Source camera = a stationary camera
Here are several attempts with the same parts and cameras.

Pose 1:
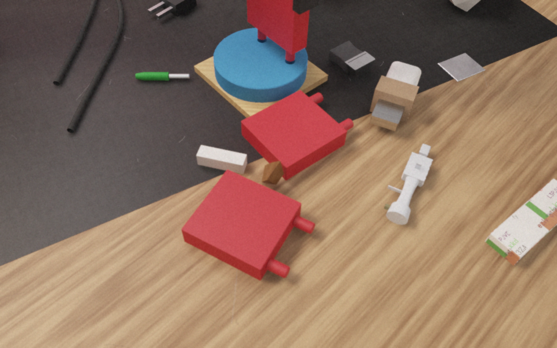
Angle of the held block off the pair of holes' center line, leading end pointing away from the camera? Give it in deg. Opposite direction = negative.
0
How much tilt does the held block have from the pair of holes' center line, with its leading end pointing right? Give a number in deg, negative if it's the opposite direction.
0
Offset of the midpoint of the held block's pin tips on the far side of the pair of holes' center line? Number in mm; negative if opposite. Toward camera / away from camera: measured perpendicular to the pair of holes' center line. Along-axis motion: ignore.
0.0
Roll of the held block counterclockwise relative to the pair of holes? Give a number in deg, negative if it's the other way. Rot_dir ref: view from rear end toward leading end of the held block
0
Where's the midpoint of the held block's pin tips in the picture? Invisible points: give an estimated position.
(275, 48)
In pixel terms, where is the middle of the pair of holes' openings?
(275, 50)
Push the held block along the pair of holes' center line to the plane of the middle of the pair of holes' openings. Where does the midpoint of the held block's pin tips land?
(275, 50)
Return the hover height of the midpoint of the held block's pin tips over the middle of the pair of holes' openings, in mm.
2.3

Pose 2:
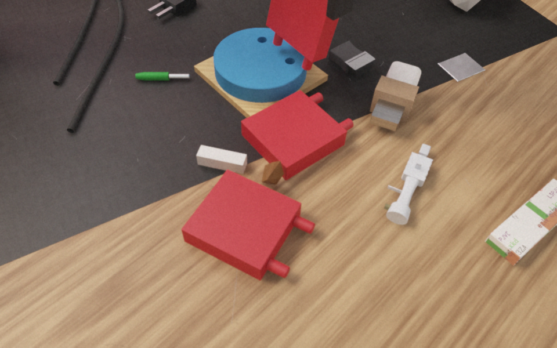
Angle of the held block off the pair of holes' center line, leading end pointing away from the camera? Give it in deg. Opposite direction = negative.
-5
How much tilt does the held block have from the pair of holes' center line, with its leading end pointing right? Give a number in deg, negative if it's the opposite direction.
-10
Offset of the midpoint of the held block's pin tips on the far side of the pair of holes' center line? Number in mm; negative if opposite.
-13.3
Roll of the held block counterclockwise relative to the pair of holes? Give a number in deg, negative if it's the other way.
0
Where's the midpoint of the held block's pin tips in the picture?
(291, 55)
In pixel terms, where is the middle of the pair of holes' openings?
(275, 50)
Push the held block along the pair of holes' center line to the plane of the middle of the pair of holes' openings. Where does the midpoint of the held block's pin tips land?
(291, 61)
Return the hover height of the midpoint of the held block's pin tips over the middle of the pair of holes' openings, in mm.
5.5

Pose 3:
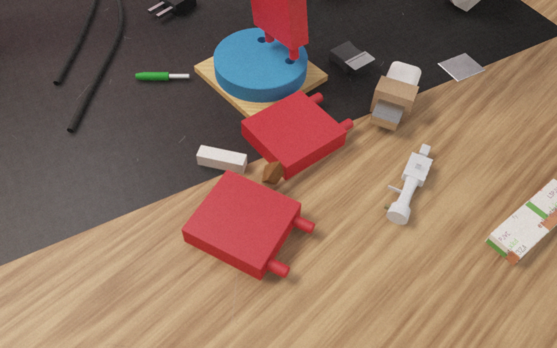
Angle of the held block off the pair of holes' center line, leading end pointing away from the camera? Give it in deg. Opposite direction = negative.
-8
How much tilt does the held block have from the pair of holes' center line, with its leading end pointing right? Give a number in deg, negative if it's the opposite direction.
7
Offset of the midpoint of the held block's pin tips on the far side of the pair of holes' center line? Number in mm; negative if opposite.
-10.6
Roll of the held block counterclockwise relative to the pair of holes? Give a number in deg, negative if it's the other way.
-8
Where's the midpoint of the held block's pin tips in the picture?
(281, 49)
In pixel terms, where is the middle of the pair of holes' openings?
(275, 50)
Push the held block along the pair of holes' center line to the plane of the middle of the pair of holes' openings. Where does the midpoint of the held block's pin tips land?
(281, 58)
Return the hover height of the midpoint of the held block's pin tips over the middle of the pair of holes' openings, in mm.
9.7

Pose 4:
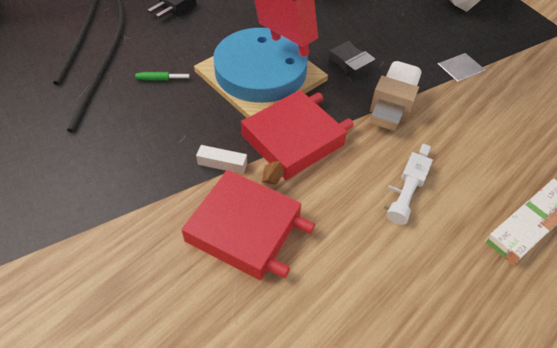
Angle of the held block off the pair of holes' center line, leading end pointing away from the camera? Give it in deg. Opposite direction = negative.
-6
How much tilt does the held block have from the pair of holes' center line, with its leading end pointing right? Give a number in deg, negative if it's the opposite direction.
10
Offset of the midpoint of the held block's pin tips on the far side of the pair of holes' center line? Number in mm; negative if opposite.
-12.5
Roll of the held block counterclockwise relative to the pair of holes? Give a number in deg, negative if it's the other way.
-3
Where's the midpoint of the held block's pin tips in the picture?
(290, 46)
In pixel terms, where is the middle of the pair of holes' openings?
(275, 50)
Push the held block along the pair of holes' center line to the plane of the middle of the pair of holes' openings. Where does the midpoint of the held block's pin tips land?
(289, 60)
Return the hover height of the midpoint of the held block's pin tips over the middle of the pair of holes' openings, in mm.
14.6
